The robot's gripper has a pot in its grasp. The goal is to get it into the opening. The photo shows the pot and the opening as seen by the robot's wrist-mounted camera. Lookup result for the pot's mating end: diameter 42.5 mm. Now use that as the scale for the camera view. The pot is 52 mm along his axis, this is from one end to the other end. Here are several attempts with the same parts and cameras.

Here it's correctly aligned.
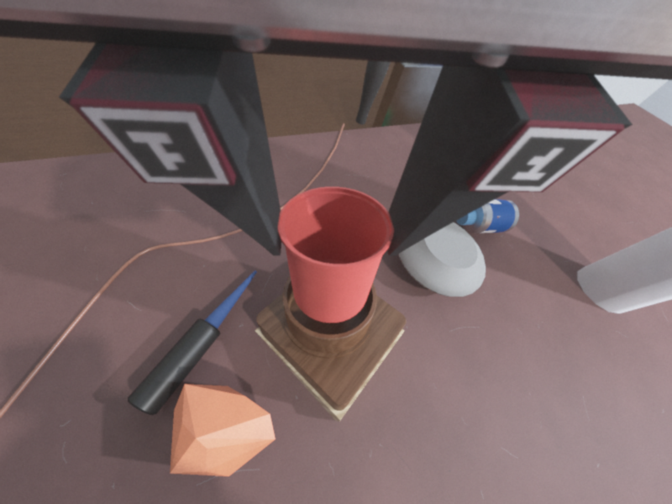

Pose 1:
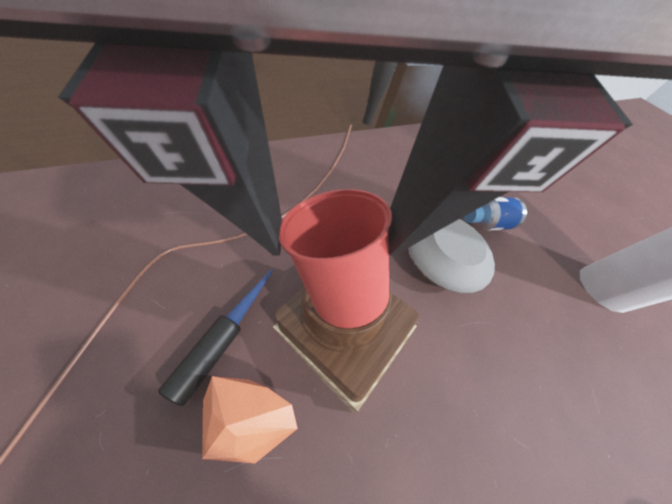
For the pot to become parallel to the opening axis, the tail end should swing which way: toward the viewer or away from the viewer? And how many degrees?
4 degrees toward
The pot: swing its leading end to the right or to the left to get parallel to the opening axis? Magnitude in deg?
14 degrees left
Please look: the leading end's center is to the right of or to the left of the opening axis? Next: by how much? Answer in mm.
3 mm right

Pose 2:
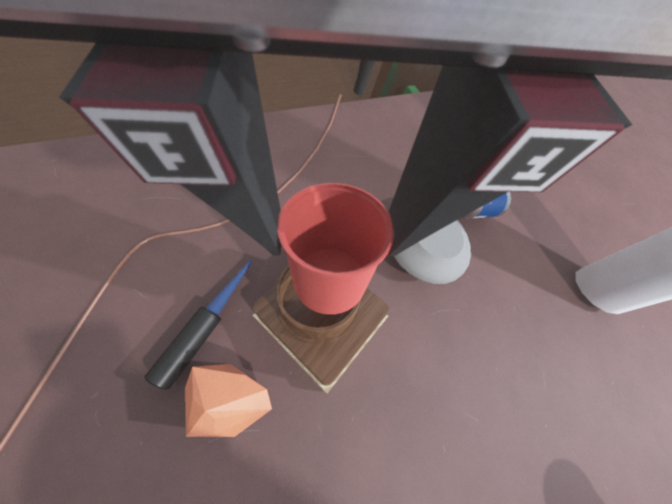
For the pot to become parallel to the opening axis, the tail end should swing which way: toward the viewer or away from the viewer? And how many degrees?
1 degree toward
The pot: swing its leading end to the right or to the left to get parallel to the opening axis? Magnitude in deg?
0 degrees
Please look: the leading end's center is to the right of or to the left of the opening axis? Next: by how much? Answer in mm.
6 mm right

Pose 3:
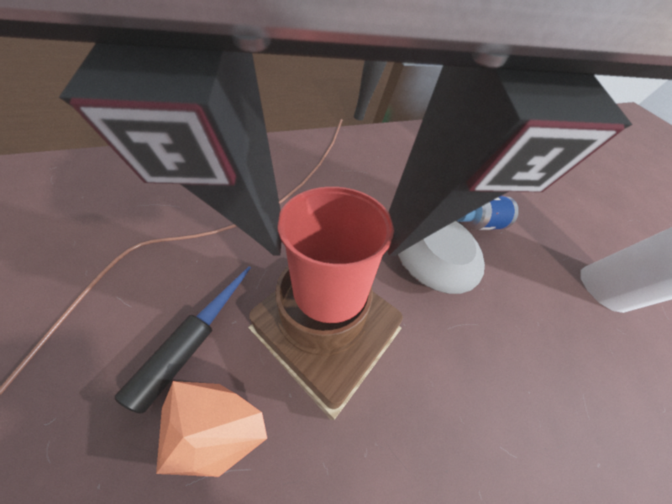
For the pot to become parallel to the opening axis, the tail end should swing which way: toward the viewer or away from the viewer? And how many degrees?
0 degrees
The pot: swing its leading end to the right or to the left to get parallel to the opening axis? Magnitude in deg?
0 degrees
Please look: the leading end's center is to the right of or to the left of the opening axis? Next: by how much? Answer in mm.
3 mm right

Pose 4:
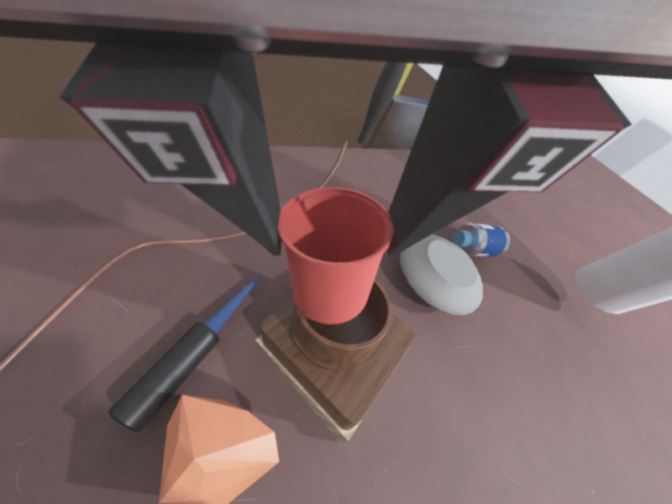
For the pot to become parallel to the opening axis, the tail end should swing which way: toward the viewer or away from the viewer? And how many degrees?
5 degrees away
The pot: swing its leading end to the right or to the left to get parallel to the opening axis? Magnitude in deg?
5 degrees left
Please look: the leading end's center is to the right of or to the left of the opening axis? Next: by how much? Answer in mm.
10 mm left

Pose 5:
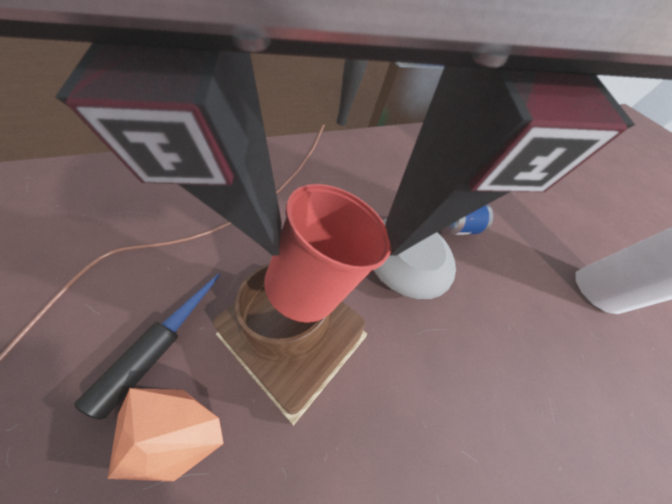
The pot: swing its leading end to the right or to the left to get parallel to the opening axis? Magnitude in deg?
21 degrees right
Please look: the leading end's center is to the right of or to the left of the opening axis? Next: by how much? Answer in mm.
11 mm right

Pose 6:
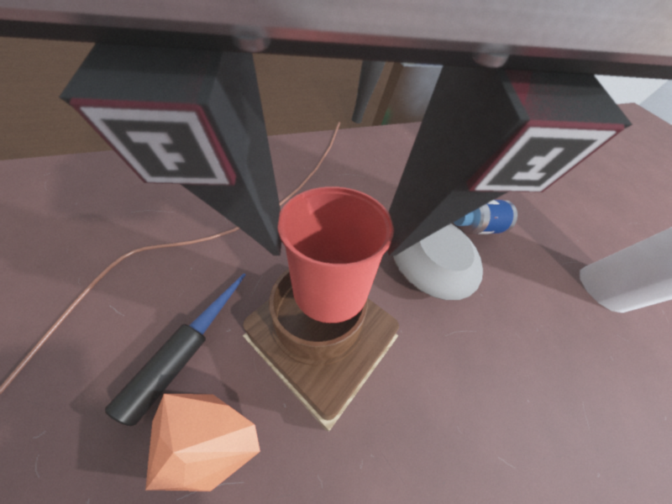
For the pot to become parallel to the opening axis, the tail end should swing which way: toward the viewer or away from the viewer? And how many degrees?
0 degrees
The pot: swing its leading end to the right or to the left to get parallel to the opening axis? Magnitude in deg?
0 degrees
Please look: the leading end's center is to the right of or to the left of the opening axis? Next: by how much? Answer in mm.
6 mm right

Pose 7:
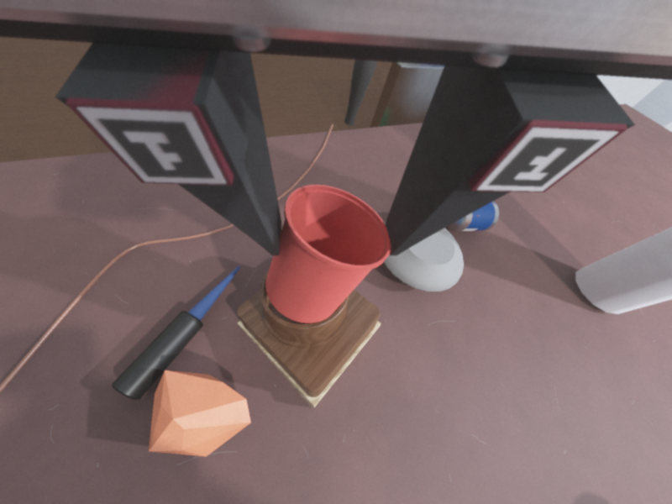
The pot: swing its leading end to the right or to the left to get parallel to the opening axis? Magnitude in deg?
19 degrees right
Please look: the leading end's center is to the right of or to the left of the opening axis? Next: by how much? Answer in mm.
1 mm left
